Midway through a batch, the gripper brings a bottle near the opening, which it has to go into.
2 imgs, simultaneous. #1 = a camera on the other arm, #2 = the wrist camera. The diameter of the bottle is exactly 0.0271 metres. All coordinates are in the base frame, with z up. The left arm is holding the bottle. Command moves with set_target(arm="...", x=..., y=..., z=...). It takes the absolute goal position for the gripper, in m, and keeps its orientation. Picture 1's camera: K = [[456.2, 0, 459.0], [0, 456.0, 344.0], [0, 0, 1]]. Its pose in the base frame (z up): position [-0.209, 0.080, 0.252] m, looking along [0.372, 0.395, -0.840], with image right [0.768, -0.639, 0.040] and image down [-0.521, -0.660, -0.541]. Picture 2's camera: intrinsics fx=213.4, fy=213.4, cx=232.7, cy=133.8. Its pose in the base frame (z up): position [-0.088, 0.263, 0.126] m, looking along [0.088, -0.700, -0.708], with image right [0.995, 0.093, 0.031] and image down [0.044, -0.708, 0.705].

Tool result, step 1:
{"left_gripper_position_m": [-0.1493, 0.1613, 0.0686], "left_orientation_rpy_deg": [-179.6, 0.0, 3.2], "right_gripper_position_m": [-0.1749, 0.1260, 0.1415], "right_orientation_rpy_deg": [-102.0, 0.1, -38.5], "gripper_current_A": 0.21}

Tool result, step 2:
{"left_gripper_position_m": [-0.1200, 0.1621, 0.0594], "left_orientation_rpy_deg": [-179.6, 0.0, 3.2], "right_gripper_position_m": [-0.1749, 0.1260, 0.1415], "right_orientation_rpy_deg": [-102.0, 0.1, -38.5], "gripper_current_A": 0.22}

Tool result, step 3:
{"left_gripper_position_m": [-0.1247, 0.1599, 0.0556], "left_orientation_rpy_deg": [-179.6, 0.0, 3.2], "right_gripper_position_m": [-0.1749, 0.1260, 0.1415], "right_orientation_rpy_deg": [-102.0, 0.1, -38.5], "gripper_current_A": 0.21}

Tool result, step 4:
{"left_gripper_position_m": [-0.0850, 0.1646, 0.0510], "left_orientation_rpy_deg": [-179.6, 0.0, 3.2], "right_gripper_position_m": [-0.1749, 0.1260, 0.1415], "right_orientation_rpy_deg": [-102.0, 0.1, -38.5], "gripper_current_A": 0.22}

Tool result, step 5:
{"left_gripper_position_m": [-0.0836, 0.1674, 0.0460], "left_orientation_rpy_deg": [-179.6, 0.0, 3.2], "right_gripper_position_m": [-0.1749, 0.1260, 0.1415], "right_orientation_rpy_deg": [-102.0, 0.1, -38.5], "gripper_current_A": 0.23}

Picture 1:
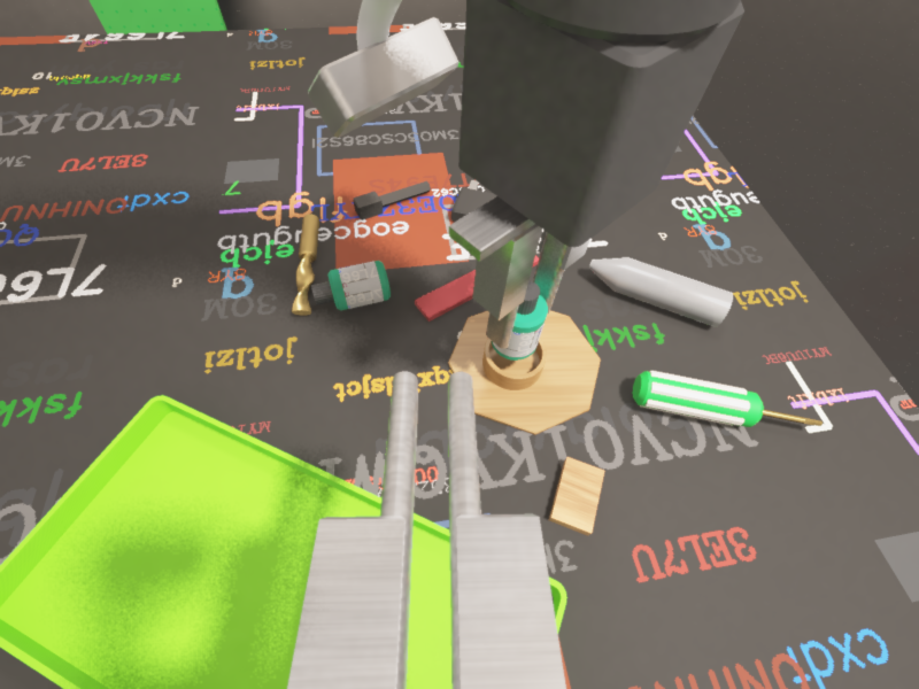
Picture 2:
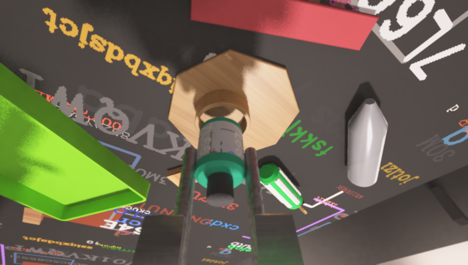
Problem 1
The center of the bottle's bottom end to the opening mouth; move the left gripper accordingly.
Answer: set_target(arm="left", x=-0.0823, y=0.1651, z=0.0381)
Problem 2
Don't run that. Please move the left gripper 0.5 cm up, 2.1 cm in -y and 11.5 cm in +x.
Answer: set_target(arm="left", x=0.0314, y=0.1464, z=0.0510)
